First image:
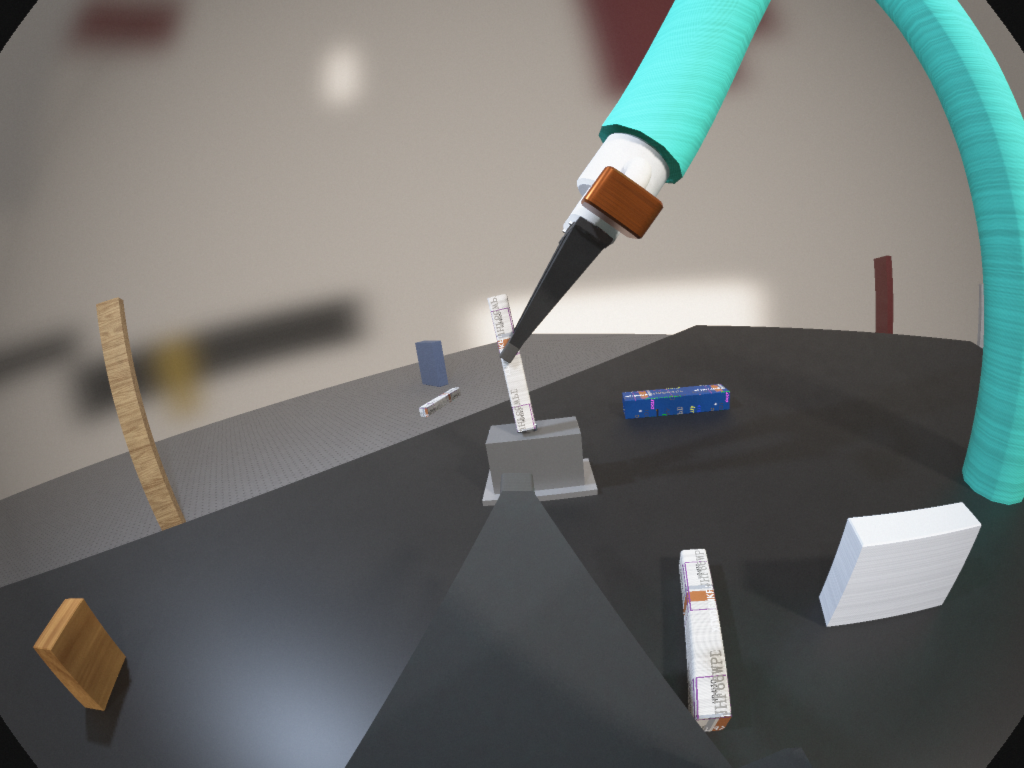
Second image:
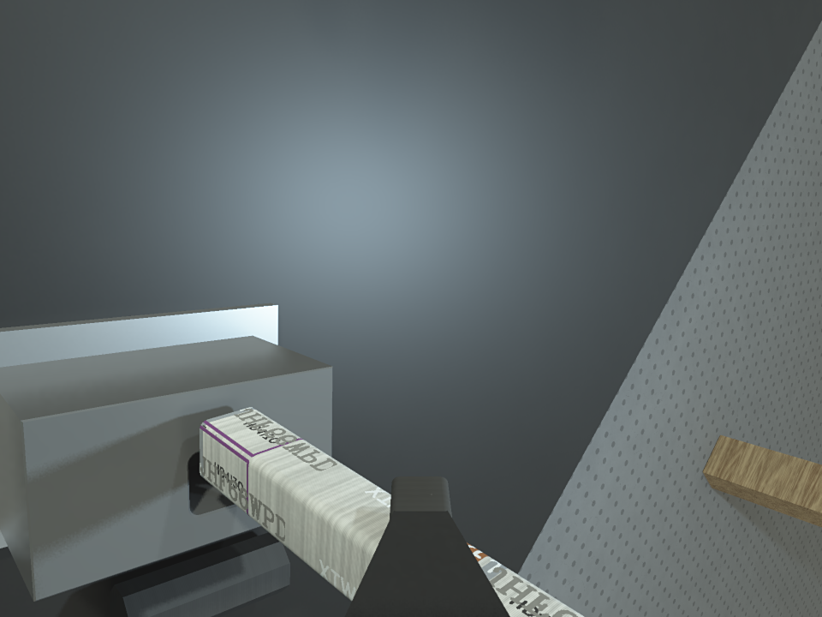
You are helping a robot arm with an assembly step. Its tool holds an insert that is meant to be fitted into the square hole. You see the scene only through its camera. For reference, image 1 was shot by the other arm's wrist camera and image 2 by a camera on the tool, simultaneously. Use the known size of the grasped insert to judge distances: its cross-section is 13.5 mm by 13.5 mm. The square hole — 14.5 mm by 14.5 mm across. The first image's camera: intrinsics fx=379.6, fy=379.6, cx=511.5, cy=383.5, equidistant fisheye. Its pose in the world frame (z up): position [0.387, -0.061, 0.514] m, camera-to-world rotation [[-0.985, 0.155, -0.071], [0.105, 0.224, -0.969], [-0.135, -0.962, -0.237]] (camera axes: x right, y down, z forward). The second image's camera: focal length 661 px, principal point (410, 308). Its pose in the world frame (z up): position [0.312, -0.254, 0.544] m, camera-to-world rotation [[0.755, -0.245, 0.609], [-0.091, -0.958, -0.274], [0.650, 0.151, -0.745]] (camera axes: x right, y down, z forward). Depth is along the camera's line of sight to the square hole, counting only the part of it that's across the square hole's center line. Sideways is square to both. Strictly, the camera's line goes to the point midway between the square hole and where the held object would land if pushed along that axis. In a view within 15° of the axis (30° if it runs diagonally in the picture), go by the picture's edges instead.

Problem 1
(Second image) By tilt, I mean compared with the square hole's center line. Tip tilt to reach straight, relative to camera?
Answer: 8° away from the camera.
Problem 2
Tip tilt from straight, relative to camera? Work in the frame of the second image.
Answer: 8° toward the camera.
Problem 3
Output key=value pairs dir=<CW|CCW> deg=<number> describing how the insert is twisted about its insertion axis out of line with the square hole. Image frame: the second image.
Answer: dir=CCW deg=2
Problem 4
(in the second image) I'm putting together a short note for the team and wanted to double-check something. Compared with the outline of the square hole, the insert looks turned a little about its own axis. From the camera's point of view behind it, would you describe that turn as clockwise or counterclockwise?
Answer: Counterclockwise
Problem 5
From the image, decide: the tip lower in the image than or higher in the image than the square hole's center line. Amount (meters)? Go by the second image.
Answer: 0.0070 m higher
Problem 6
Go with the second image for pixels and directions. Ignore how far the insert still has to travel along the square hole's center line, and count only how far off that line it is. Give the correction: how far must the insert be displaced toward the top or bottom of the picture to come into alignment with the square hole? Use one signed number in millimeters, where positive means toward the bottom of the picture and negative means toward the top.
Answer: +7.0 mm
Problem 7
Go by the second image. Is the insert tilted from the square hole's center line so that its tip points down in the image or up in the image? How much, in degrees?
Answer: 1° up
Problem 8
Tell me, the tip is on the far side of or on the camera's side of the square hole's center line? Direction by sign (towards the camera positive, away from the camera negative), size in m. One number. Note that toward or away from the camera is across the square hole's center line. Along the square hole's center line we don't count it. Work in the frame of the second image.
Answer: 0.0071
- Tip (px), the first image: (526, 427)
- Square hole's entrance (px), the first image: (527, 428)
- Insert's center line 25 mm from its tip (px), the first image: (519, 394)
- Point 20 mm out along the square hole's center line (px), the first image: (524, 403)
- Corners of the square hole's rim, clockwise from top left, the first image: (518, 426), (536, 423), (537, 430), (517, 432)
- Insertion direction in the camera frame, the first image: [0.13, 0.96, 0.24]
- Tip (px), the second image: (228, 442)
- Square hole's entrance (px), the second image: (221, 478)
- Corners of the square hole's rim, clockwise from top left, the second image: (189, 455), (251, 440), (251, 500), (190, 518)
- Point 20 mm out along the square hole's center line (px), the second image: (265, 512)
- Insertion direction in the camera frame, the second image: [-0.65, -0.15, 0.74]
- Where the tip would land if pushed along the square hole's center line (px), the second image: (220, 436)
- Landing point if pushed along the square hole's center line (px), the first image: (527, 433)
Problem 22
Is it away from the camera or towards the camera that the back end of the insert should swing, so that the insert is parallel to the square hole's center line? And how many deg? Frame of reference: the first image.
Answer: 7° towards
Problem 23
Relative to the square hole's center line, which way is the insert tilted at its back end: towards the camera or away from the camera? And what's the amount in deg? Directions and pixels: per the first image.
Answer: 7° away
